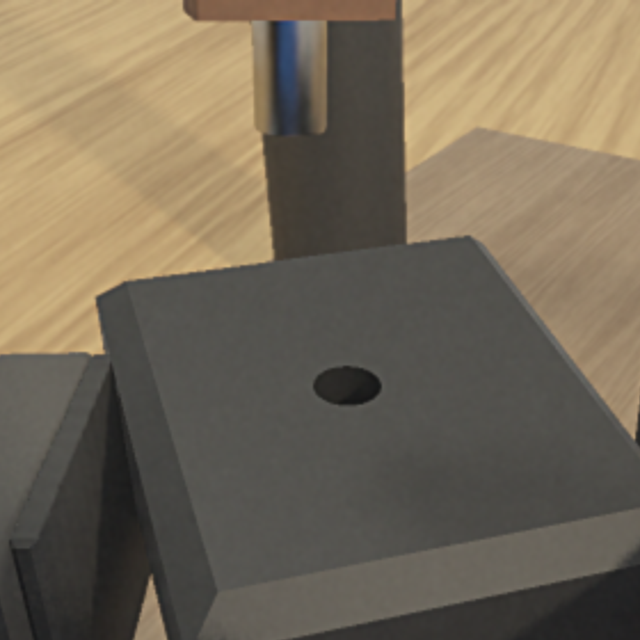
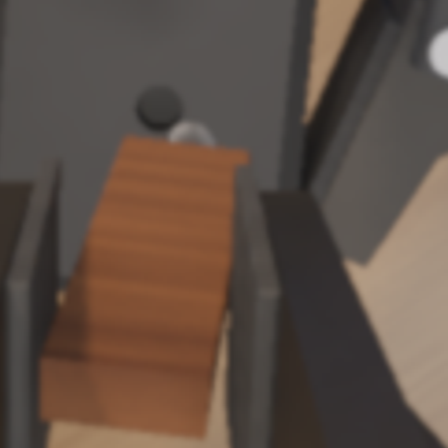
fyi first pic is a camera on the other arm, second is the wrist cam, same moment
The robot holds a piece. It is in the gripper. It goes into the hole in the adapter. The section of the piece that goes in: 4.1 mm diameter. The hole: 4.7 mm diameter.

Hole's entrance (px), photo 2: [159, 108]
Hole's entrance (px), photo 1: [347, 385]

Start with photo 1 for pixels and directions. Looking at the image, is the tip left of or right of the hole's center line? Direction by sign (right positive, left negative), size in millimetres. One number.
-3.4
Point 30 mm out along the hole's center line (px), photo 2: [149, 156]
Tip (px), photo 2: [190, 144]
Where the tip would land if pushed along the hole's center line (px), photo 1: [297, 388]

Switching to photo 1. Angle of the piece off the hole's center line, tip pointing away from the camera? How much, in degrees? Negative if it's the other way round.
-12

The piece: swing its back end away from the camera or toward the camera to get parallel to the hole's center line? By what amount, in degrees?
Toward, 12°

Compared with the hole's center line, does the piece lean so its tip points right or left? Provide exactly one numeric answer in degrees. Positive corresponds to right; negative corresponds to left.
-1
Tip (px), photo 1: [290, 129]
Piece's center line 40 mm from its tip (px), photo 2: [137, 344]

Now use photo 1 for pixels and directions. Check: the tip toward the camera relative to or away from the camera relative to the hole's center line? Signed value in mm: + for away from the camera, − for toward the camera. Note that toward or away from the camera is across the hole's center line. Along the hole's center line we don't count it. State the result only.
-0.3

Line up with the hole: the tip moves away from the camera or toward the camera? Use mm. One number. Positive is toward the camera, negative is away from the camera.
-0.3
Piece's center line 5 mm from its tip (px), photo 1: [289, 33]
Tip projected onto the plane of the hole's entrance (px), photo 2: [192, 117]

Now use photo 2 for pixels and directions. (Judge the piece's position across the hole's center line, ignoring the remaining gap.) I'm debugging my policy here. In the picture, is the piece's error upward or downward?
Downward
